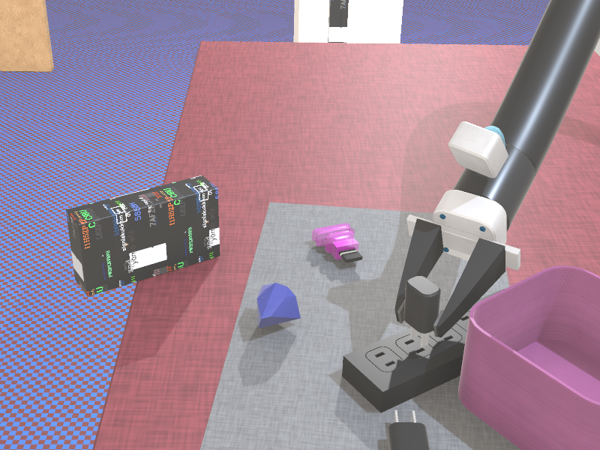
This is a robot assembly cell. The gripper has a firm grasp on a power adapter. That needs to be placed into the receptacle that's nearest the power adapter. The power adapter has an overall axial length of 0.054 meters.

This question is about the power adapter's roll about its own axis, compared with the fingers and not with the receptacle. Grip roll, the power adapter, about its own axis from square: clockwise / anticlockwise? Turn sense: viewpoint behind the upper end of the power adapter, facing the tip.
clockwise
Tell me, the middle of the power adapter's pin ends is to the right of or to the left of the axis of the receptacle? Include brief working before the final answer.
Tip at (419, 341), receptacle at (414, 346)
Gap along the axis ≈ 5.4 mm
Pushed straight in, it lands at (418, 347)
Its miss has a component of 3.8 px to the right
Scale that way ≈ 1.29 px/mm
Offset = 3.8 / 1.29 = 2.9 mm
So: right
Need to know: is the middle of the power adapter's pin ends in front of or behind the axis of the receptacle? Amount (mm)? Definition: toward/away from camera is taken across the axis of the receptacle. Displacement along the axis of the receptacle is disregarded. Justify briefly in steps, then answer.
Tip at (419, 341), receptacle at (414, 346)
Gap along the axis ≈ 5.4 mm
Pushed straight in, it lands at (418, 347)
Its miss has a component of 0.3 px toward the viewer
Scale that way ≈ 0.78 px/mm
Offset = 0.3 / 0.78 = 0.4 mm
So: in front, 0.4 mm
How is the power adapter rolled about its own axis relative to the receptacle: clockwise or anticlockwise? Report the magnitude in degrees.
clockwise, 1°
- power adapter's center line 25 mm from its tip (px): (421, 316)
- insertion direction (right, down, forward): [-0.02, 0.87, 0.50]
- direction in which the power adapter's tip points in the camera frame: [0.01, 0.86, 0.51]
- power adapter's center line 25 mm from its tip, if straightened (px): (422, 315)
